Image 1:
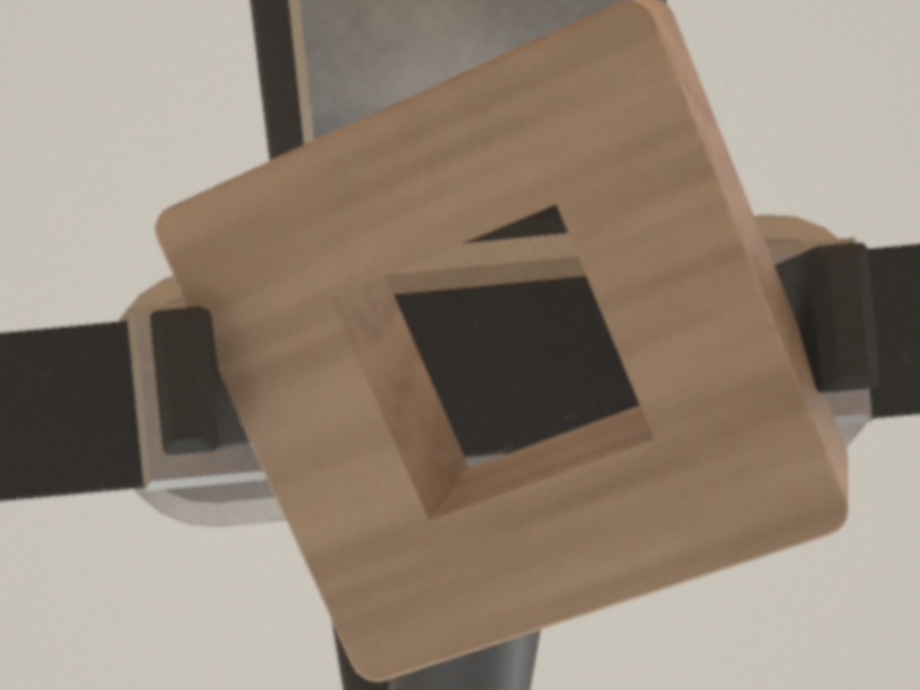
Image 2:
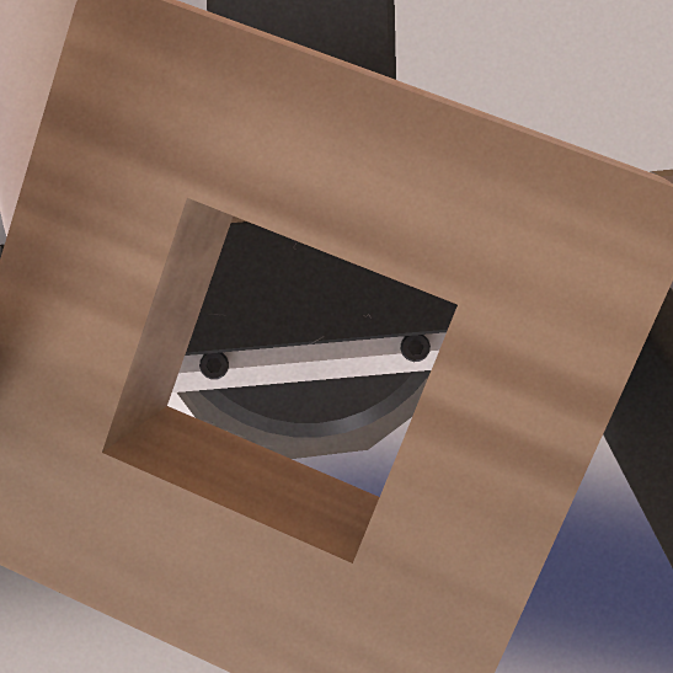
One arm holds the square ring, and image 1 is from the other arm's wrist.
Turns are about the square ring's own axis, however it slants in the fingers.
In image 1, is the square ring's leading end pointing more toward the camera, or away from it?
Toward
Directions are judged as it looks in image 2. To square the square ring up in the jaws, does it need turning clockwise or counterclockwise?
Counterclockwise
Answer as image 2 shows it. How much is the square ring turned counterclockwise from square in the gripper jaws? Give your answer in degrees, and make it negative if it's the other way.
-18.5
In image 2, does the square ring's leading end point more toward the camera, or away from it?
Away
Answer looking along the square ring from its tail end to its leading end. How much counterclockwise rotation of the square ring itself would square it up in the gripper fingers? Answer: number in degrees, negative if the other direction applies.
18.5
